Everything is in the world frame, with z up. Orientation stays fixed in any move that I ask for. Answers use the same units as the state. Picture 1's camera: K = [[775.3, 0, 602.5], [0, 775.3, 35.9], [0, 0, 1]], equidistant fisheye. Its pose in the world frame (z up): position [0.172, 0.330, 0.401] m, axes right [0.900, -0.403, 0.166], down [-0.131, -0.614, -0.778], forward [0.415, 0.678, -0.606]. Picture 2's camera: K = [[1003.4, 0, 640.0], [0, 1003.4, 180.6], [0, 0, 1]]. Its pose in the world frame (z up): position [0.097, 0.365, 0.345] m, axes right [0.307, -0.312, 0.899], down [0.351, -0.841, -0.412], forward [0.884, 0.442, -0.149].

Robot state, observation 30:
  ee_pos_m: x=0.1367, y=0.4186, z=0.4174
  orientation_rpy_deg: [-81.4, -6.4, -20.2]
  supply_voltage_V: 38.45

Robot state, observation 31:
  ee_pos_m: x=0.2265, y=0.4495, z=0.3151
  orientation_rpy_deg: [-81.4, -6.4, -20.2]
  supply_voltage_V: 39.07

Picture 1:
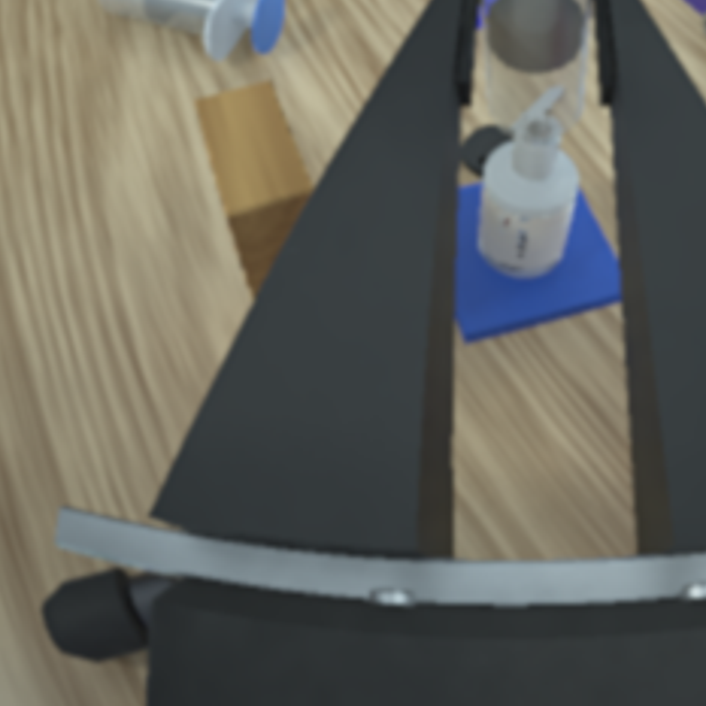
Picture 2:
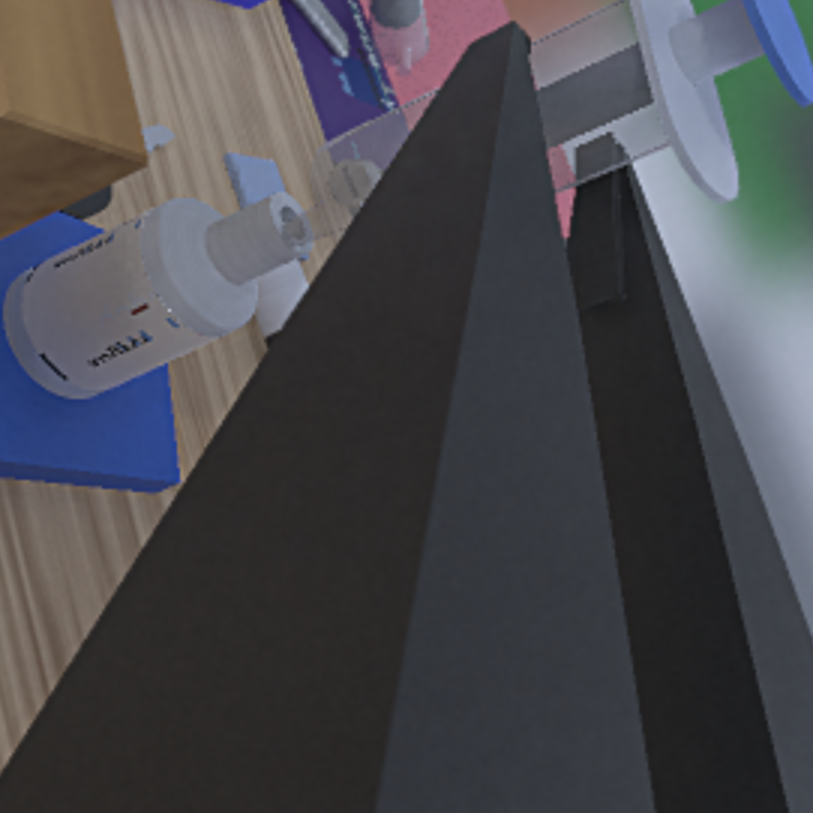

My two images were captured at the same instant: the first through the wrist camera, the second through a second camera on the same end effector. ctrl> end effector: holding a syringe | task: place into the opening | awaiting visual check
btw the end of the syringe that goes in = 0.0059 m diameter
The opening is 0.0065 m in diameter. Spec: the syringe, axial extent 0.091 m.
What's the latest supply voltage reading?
39.07 V

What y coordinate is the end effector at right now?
0.4495 m

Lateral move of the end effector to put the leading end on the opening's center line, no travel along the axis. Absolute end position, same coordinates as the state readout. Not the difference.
x=0.2287, y=0.4529, z=0.3151

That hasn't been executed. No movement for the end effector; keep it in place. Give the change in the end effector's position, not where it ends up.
x=0.0000, y=0.0000, z=0.0000

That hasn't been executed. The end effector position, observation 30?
x=0.1367, y=0.4186, z=0.4174
